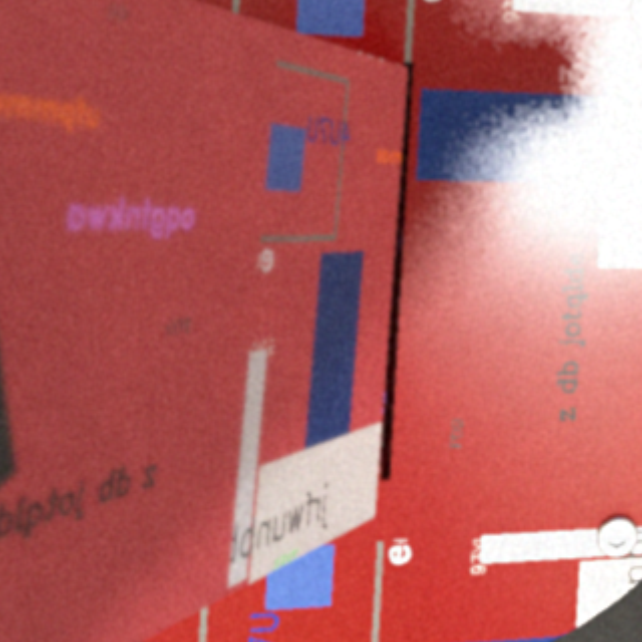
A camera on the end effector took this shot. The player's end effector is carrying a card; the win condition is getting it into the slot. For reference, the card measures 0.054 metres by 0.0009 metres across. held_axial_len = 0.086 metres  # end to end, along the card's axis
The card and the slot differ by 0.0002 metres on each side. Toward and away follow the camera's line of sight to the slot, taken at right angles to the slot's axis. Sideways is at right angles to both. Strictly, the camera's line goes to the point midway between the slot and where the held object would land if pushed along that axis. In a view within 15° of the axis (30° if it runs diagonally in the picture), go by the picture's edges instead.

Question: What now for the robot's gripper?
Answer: Tilt the card's back end 19 degrees right and 3 degrees farther from the camera, pivoting on its tip. Roll it 2 degrees clockwise, as seen from its back end. Then slide it straight in.
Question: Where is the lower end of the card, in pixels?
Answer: [388, 284]
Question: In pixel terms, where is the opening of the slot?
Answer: [396, 272]
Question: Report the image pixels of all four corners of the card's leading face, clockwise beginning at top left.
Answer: [400, 78], [407, 78], [376, 503], [368, 503]
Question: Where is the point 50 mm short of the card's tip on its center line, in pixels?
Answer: [126, 313]
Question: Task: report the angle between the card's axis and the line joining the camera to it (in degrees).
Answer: 23 degrees
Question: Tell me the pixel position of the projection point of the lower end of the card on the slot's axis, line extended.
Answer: [388, 285]
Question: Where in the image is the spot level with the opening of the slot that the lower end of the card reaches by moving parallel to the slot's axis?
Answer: [397, 271]
